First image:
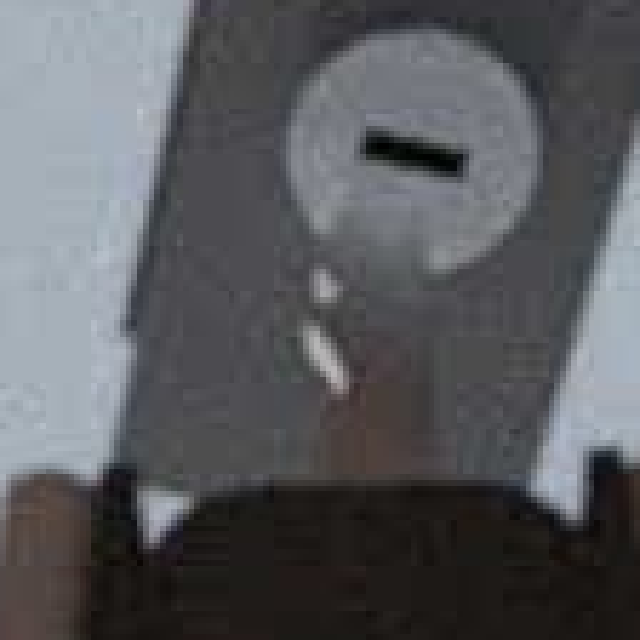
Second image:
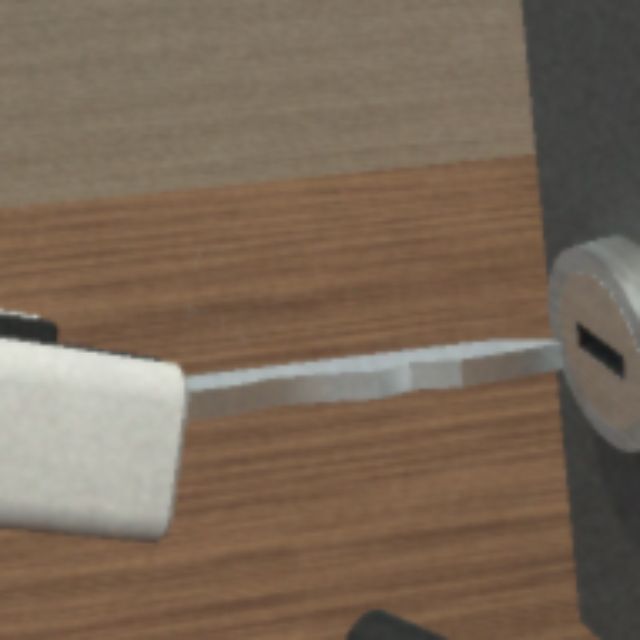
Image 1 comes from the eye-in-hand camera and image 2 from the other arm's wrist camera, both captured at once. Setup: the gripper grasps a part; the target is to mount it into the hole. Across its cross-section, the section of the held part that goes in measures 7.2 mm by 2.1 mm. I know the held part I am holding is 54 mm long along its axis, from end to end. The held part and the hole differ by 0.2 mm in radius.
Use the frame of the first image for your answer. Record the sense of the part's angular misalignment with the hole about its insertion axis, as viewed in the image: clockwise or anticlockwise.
anticlockwise
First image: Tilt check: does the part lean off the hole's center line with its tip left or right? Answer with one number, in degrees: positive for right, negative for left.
3
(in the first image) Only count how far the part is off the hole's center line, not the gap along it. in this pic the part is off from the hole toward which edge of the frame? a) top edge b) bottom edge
b
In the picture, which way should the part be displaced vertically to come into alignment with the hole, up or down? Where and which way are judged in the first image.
Up
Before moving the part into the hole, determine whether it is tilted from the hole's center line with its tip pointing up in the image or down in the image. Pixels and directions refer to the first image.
up
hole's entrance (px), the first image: [414, 154]
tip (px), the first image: [368, 206]
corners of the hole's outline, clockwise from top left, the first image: [365, 125], [471, 150], [462, 183], [356, 158]
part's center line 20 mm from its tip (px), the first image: [368, 362]
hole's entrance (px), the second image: [601, 351]
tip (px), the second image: [554, 353]
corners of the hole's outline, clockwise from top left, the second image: [576, 320], [624, 356], [626, 382], [578, 346]
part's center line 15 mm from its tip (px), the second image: [380, 375]
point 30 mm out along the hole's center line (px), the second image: [257, 462]
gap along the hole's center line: 5.7 mm
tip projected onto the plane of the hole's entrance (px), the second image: [617, 334]
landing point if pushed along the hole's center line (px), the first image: [363, 184]
